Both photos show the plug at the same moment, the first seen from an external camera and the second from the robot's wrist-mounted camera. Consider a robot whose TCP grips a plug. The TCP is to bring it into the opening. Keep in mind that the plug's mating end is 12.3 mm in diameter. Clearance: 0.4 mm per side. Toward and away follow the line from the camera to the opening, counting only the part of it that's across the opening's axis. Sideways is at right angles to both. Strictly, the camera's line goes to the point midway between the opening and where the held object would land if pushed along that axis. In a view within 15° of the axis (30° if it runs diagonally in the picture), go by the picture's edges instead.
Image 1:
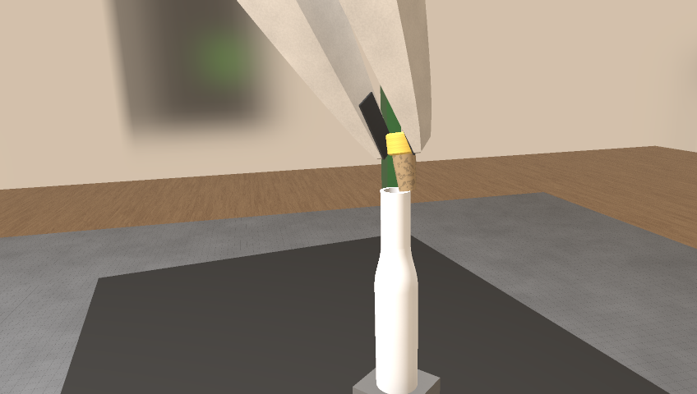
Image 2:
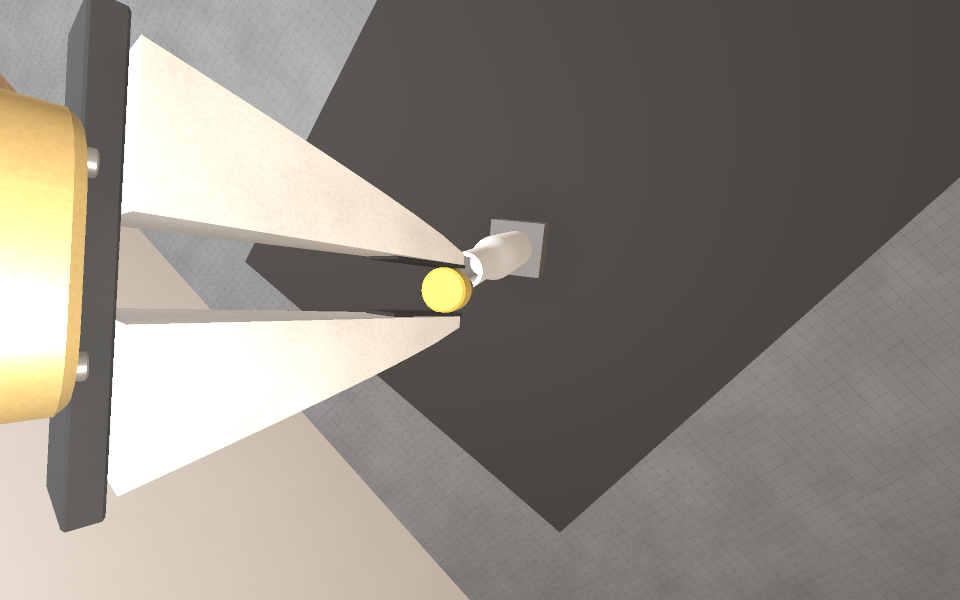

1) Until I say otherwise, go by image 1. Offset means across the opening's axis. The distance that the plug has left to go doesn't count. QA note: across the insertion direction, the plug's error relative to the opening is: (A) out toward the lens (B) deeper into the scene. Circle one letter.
A
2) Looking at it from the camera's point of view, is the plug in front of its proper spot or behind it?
front
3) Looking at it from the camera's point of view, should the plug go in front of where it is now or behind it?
behind
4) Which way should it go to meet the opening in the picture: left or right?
Left
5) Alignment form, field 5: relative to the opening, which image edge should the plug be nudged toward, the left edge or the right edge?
Left edge
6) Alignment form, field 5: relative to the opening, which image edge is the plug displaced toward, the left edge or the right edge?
Right edge
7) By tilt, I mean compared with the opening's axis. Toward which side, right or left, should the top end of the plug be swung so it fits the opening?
right
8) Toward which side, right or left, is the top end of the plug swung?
left
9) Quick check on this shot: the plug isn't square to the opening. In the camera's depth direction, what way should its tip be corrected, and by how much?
Away from the camera, 7°
